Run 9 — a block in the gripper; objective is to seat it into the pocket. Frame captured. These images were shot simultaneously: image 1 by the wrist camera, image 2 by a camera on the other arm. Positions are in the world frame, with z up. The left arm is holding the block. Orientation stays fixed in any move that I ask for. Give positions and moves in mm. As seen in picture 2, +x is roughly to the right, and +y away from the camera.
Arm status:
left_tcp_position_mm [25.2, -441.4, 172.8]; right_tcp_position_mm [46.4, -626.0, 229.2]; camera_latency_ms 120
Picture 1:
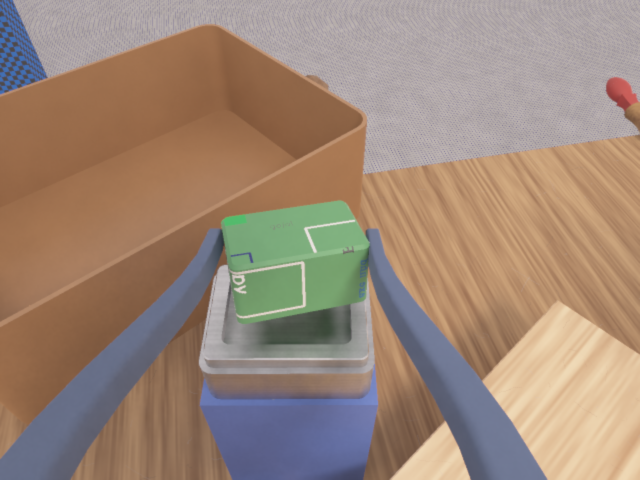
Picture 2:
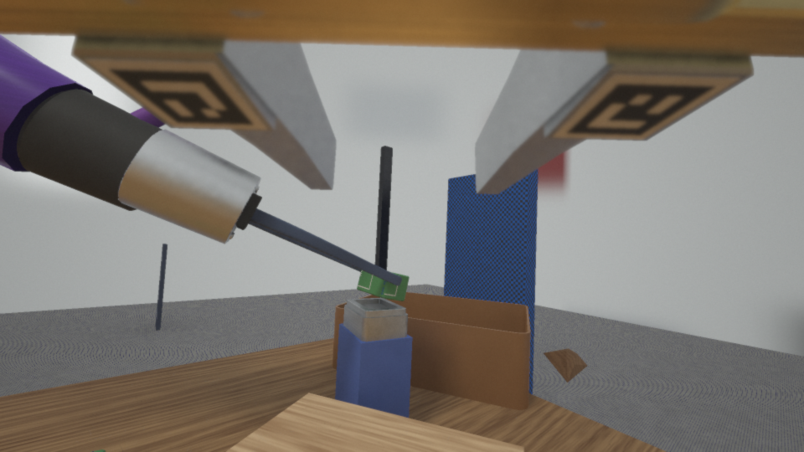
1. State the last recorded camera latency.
120 ms
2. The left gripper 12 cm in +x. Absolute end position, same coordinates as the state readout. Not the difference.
[145.2, -441.4, 172.8]
